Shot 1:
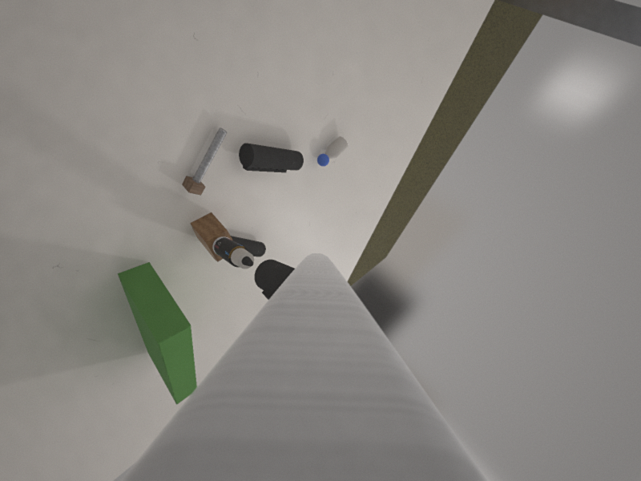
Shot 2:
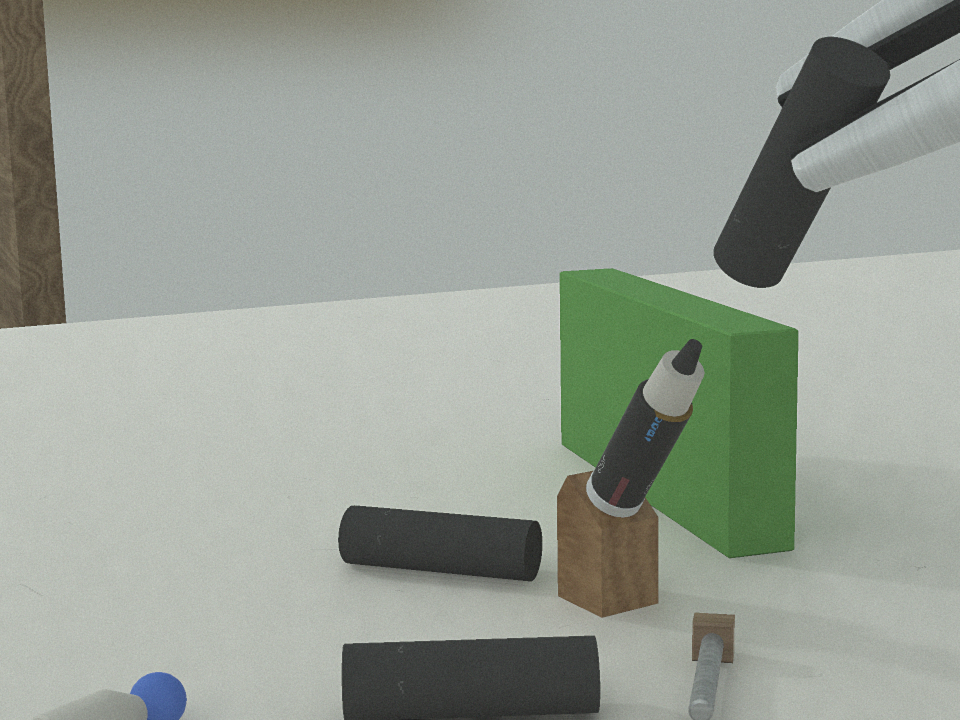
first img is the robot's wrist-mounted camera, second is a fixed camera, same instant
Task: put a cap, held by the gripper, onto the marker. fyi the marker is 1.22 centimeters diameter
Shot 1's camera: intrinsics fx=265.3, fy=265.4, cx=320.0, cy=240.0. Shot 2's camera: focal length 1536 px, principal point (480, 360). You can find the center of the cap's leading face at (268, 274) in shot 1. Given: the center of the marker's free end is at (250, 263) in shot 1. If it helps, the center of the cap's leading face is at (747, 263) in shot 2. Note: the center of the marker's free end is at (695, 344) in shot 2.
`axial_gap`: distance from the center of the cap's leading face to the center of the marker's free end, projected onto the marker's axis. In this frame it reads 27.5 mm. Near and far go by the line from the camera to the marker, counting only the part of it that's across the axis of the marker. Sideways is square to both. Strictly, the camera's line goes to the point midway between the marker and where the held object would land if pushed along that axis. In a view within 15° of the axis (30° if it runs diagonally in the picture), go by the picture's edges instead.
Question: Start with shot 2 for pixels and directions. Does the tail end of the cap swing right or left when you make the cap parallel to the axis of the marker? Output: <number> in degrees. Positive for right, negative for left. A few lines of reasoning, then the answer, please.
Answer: Leading end at (747, 263)
50 mm back along its center line: (839, 85)
If it were straight, that would be at (846, 83)
The difference has a component of 5.4 px left
At about 4.87 px/mm, that's 5.4 / 4.87 = 1.1 mm
Its tail end leans asin(1.1 / 50) = 1° that way, so its leading end points right
=> 1

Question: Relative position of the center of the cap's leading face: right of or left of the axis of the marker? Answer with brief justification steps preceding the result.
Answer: Leading end at (747, 263), marker at (695, 344)
Gap along the axis ≈ 27.5 mm
Pushed straight on, it lands at (701, 348)
Its miss has a component of 7.1 px right
Scale that way ≈ 4.2 px/mm
Offset = 7.1 / 4.2 = 1.7 mm
=> right

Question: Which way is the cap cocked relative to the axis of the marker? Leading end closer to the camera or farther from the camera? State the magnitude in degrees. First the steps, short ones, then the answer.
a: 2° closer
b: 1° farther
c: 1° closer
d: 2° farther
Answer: Leading end at (747, 263)
50 mm back along its center line: (839, 85)
If it were straight, that would be at (846, 83)
The difference has a component of 4.4 px closer to the camera
At about 2.17 px/mm, that's 4.4 / 2.17 = 2.0 mm
Its tail end leans asin(2.0 / 50) = 2° that way, so its leading end points farther from the camera
=> d
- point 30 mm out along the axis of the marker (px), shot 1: (273, 277)
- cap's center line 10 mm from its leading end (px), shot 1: (278, 279)
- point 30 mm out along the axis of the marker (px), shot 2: (746, 250)
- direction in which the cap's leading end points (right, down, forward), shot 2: [-0.26, 0.69, 0.67]
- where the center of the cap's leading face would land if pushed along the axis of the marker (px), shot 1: (248, 262)
